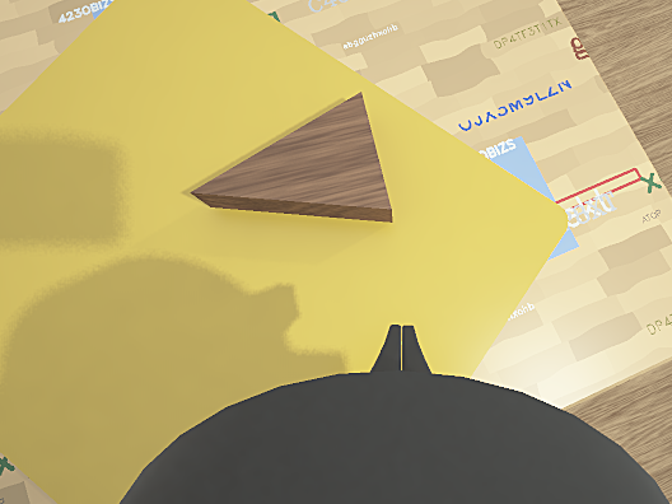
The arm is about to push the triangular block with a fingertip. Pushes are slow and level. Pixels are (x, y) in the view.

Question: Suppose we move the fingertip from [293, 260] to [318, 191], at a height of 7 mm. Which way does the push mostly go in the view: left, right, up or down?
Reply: up

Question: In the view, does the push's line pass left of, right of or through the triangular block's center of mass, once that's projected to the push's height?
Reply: Through it

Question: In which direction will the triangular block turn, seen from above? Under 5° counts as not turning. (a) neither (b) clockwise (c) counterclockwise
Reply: a
